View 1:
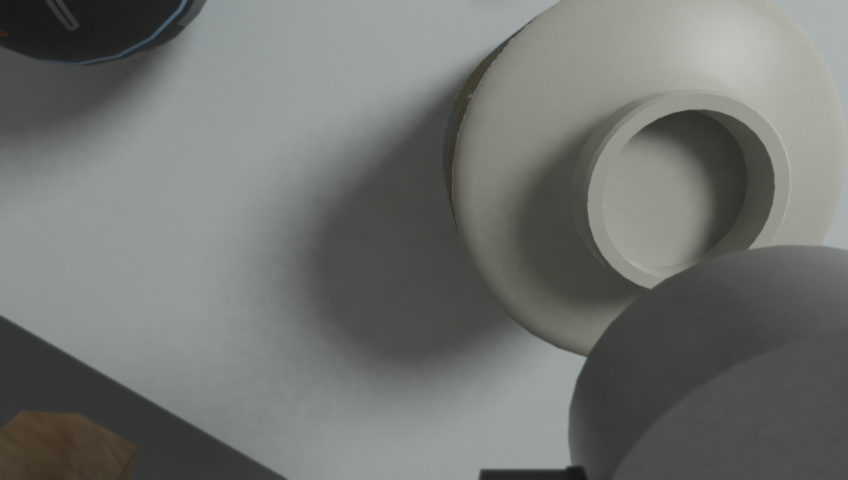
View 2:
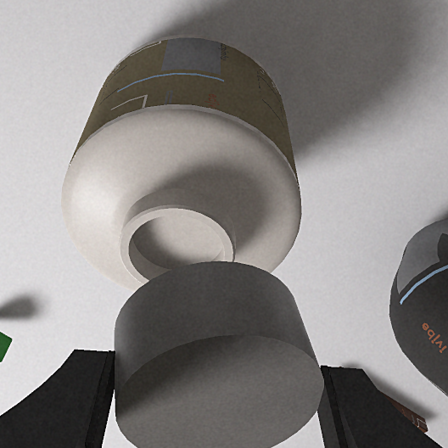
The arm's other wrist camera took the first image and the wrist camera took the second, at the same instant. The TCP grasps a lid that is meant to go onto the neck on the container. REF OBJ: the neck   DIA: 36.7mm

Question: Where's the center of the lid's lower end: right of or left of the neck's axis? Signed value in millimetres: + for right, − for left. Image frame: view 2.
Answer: 9.4
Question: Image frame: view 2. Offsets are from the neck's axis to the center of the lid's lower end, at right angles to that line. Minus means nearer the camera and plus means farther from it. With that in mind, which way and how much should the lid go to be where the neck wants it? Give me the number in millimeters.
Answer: +18.1 mm
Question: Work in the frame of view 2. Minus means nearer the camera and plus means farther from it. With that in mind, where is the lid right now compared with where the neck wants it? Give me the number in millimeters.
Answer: -18.1 mm
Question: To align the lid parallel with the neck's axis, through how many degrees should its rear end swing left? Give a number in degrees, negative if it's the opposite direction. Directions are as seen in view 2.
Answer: 10
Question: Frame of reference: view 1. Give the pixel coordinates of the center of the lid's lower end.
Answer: (772, 436)
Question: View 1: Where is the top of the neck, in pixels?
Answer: (688, 197)
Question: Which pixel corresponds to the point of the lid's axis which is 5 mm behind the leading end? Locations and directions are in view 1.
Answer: (793, 466)
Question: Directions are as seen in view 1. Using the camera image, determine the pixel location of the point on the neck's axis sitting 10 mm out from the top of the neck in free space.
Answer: (716, 207)
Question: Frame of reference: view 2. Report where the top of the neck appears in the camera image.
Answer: (176, 253)
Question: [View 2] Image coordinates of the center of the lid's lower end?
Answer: (206, 329)
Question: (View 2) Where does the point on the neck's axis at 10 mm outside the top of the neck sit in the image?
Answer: (174, 275)
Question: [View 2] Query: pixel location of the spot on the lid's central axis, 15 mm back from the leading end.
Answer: (217, 385)
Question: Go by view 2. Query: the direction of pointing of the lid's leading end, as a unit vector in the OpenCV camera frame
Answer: [-0.11, -0.58, 0.80]
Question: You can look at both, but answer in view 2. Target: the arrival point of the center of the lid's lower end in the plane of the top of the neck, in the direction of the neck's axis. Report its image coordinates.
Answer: (210, 209)
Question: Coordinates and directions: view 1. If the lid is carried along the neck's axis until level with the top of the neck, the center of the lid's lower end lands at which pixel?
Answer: (623, 294)
